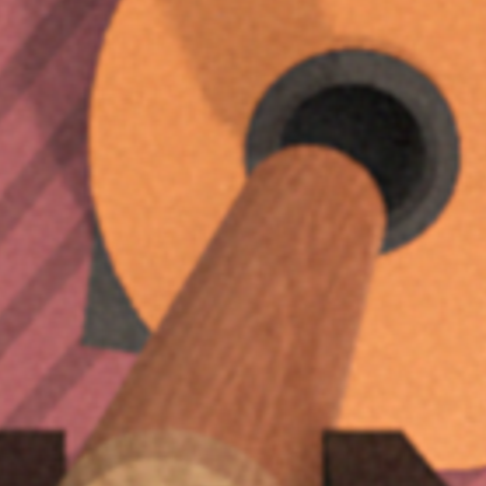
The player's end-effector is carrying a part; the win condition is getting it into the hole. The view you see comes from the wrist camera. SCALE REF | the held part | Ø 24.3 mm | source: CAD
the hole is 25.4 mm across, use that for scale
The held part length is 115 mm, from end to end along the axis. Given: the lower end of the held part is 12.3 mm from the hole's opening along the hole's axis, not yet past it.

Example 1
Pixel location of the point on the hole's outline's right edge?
(426, 159)
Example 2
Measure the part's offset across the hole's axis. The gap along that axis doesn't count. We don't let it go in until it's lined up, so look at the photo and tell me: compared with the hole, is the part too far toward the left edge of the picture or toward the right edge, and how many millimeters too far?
Toward the left edge, 6.7 mm
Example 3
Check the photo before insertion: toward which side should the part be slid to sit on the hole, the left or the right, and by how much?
The right, 6.7 mm
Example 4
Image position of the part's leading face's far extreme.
(309, 274)
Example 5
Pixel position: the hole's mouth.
(352, 157)
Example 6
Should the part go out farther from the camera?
No
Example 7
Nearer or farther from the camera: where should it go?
nearer
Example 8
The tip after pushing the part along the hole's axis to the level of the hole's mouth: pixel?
(312, 193)
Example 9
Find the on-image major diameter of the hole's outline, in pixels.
149 px
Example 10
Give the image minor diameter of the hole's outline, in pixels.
142 px
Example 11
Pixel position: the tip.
(310, 216)
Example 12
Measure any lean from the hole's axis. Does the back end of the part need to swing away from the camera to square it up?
Yes
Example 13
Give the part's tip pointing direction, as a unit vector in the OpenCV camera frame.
[0.15, -0.27, 0.95]
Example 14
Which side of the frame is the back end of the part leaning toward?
Left
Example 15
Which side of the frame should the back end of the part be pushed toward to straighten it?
Right
